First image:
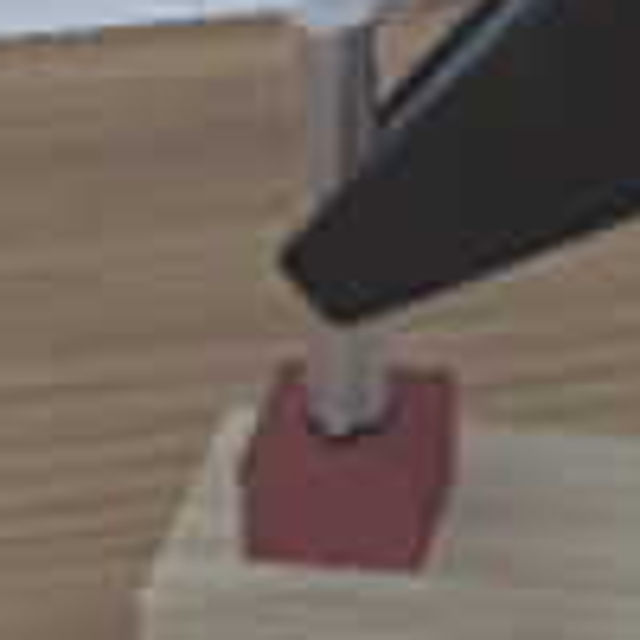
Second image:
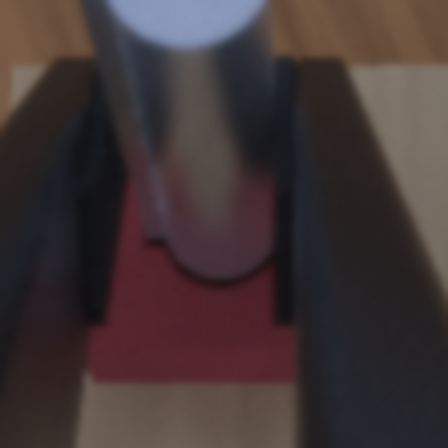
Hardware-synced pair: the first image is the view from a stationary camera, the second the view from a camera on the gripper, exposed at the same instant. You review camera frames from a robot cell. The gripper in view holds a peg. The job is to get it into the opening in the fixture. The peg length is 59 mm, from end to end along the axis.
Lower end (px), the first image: (347, 407)
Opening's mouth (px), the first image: (348, 414)
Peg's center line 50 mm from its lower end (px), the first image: (333, 76)
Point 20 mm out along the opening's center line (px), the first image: (343, 286)
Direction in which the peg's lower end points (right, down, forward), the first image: [0.02, 0.89, 0.45]
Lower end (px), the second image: (221, 223)
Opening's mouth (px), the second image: (222, 227)
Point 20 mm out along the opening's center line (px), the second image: (214, 164)
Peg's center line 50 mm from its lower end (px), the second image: (194, 25)
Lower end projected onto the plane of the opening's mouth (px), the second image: (221, 227)
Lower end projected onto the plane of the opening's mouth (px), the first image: (348, 414)

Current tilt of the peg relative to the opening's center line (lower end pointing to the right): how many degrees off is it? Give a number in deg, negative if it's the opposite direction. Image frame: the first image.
0

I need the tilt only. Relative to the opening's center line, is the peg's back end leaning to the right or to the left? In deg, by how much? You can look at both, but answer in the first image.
0°
